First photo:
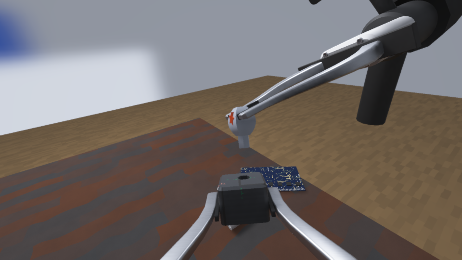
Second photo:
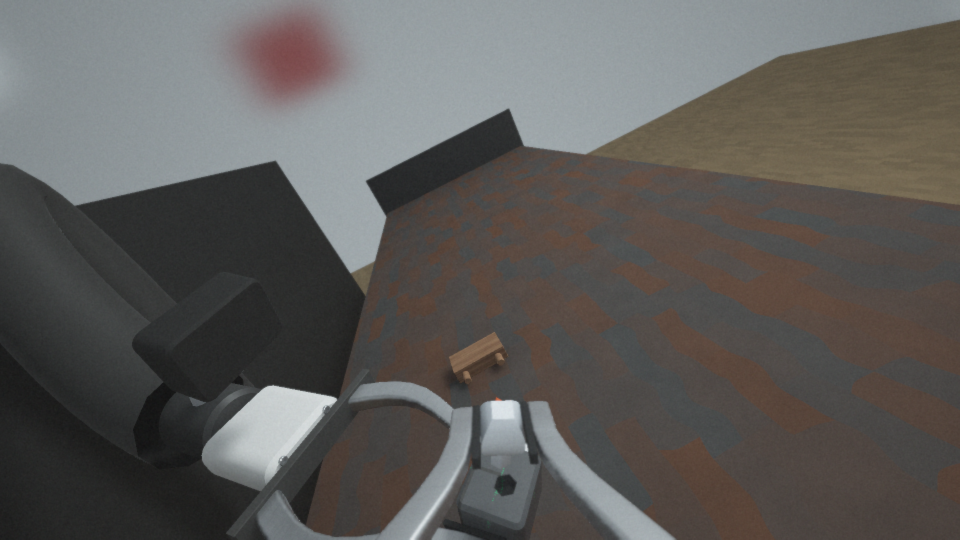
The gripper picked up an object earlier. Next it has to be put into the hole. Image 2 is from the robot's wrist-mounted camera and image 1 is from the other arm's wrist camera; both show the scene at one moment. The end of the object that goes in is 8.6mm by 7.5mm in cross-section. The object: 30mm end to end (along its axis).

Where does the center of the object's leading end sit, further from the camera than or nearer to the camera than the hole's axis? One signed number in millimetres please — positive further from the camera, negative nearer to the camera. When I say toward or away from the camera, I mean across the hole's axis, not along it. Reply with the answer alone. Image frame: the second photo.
-2.2
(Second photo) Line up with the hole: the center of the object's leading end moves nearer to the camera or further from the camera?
Further
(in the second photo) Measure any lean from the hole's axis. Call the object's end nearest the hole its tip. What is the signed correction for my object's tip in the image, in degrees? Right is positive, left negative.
5°
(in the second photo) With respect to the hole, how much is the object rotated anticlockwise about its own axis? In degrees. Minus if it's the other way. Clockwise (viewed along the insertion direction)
23
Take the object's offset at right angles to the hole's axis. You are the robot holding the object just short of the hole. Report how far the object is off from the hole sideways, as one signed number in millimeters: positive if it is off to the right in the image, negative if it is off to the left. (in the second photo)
-1.0 mm
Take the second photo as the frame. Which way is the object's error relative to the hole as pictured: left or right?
Left
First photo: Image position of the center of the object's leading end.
(244, 147)
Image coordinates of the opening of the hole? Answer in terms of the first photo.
(244, 177)
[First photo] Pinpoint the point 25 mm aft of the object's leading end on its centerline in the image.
(240, 113)
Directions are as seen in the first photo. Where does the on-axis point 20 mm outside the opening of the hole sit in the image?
(241, 150)
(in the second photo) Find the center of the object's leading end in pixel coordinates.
(500, 459)
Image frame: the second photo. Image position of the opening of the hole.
(505, 484)
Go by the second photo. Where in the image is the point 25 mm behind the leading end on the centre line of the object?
(502, 418)
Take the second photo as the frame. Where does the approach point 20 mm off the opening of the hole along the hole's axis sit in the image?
(502, 456)
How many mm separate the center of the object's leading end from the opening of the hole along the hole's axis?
22.0 mm
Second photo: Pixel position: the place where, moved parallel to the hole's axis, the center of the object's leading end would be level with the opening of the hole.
(503, 490)
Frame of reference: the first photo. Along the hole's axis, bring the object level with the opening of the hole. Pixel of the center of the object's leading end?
(247, 176)
